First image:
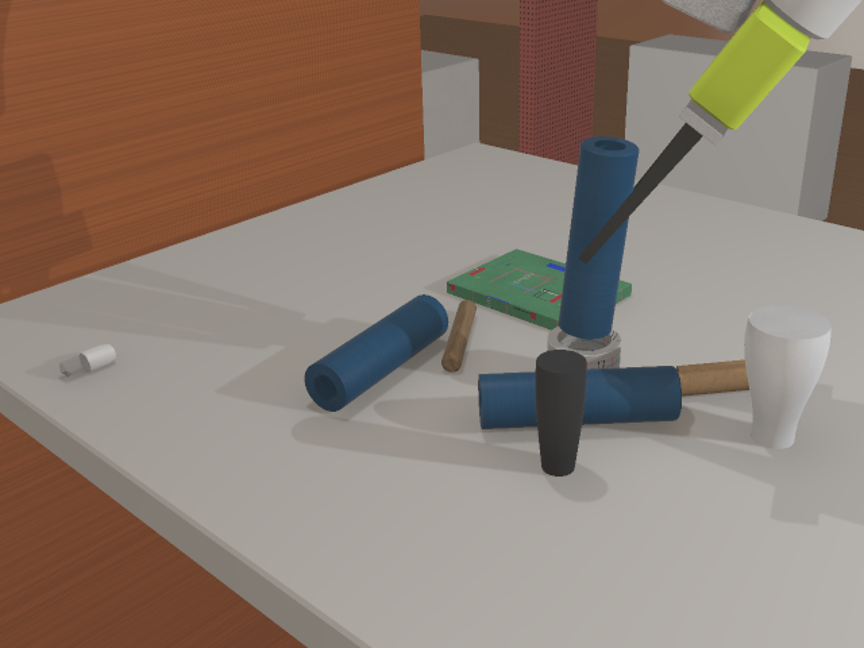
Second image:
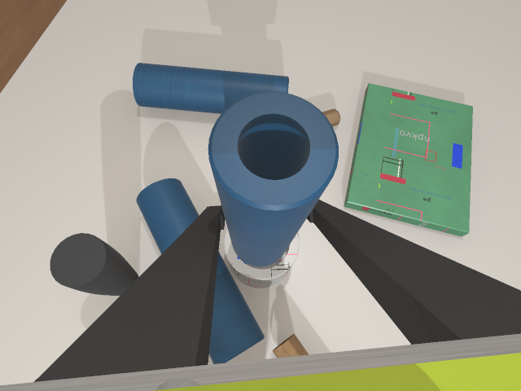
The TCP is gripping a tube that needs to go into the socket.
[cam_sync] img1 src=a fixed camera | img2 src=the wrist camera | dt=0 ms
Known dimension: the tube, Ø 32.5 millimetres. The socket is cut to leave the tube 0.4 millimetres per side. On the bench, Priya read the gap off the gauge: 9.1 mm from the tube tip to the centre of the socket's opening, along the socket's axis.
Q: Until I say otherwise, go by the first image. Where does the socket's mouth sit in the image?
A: [584, 338]

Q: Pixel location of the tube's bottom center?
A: [584, 326]

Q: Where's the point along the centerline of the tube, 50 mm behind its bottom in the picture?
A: [595, 251]

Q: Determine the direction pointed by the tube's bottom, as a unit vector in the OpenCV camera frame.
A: [-0.05, 0.88, 0.48]

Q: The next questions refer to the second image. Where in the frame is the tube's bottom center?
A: [259, 237]

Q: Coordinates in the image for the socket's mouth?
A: [261, 241]

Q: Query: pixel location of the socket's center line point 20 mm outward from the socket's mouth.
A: [263, 231]

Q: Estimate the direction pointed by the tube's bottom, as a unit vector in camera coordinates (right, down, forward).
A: [-0.02, 0.30, 0.95]

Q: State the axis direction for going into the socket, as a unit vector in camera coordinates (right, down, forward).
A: [-0.02, 0.38, 0.92]

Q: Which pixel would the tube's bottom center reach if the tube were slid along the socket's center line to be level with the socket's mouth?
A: [259, 242]

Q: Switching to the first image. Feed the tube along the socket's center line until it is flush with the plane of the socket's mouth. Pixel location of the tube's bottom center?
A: [584, 339]

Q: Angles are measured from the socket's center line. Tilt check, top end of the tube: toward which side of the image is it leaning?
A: Right

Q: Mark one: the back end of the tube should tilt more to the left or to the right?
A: left

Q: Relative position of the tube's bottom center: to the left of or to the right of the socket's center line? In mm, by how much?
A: right, 0.1 mm

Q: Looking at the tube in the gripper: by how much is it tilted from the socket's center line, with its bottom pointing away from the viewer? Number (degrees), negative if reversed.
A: 2

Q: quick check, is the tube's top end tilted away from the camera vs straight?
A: no

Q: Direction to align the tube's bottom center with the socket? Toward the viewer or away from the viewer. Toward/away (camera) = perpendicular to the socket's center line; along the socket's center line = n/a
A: away
